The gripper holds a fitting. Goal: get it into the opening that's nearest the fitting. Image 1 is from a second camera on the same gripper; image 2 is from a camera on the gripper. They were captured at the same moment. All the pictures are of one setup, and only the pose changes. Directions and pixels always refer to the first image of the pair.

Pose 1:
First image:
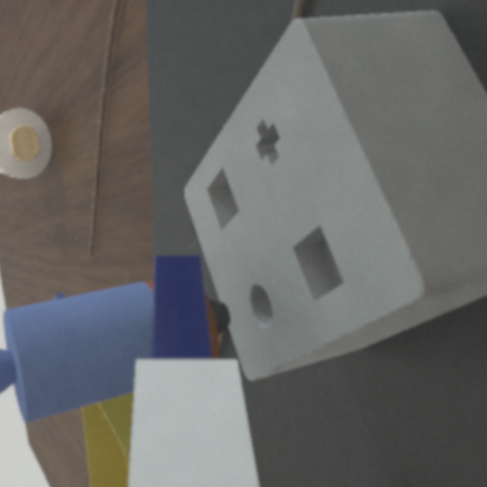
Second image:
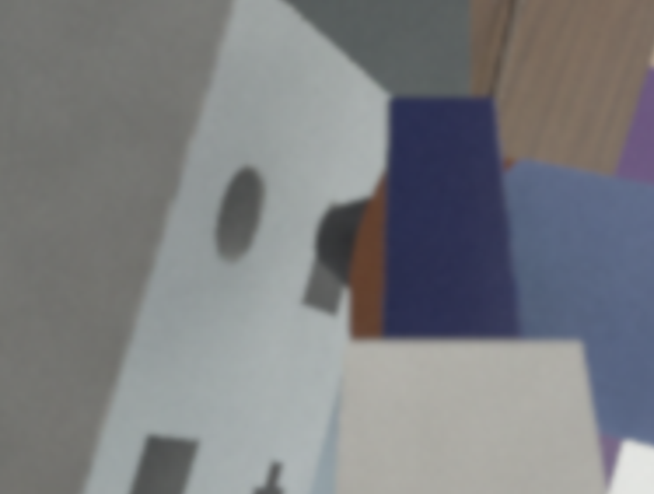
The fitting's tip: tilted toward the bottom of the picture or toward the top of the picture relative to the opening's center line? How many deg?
0.0 degrees

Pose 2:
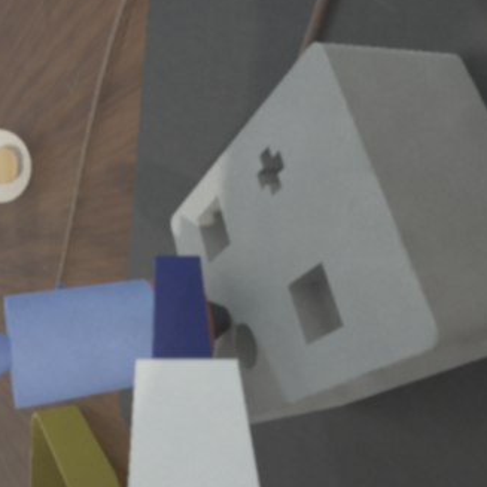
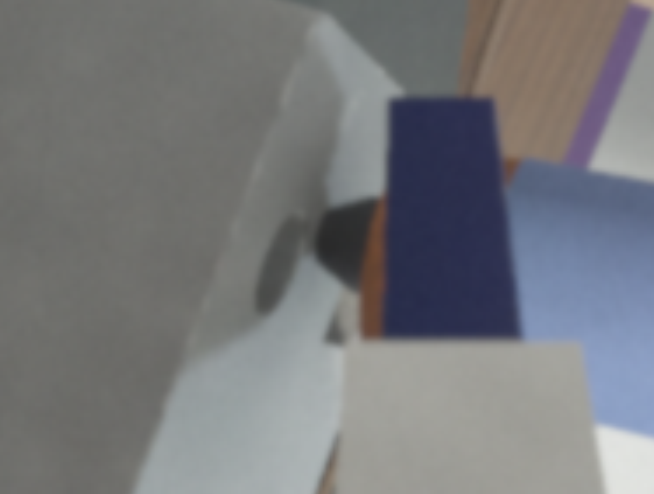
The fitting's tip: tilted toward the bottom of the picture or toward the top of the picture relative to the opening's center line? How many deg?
1.4 degrees up

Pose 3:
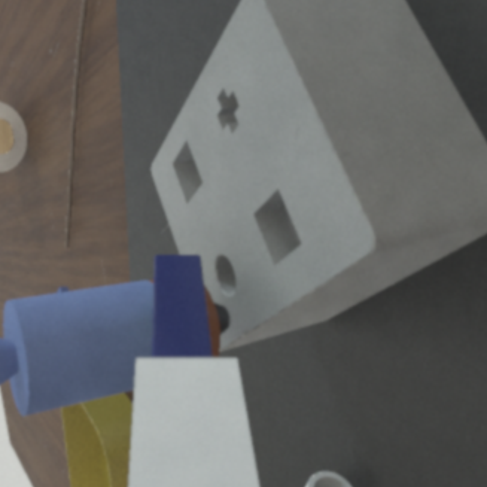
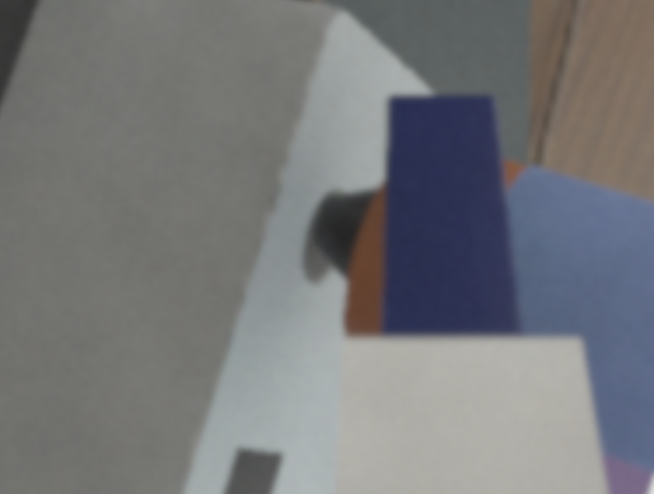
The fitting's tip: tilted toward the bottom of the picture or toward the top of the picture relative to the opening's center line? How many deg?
3.9 degrees down
